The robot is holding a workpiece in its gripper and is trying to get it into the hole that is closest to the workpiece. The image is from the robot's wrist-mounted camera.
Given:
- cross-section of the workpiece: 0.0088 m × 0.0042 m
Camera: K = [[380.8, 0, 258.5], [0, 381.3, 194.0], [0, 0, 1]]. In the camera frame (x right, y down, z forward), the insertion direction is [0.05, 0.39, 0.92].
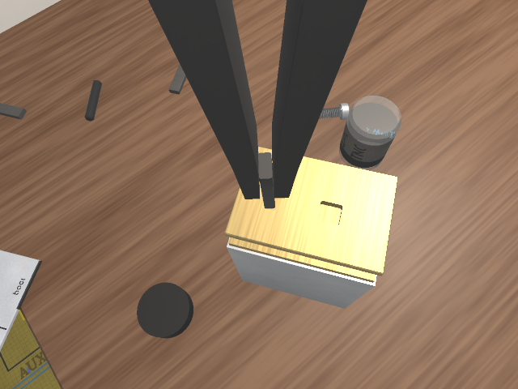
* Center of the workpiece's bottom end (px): (269, 197)
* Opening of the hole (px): (273, 199)
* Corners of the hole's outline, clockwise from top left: (270, 188), (281, 190), (275, 210), (264, 208)
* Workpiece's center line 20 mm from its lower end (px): (266, 178)
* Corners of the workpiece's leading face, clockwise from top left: (263, 187), (274, 186), (275, 208), (264, 208)
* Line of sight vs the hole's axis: 22 degrees
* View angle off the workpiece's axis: 19 degrees
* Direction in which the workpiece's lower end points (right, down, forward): [0.07, 0.34, 0.94]
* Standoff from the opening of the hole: 14 mm
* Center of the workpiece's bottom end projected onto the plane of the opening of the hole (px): (270, 210)
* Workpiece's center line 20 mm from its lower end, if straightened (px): (267, 174)
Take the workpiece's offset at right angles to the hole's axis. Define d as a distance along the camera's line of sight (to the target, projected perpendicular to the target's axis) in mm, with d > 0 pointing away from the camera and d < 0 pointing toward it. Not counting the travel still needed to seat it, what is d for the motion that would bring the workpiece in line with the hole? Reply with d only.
5
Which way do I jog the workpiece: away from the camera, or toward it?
away
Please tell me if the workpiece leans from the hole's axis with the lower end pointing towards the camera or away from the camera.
Away
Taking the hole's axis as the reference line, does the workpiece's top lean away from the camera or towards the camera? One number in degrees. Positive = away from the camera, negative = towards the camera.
-3
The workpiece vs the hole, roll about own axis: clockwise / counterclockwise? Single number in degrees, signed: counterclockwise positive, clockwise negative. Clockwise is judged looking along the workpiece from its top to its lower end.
17
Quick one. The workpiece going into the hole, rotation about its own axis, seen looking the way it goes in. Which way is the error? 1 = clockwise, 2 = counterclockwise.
2
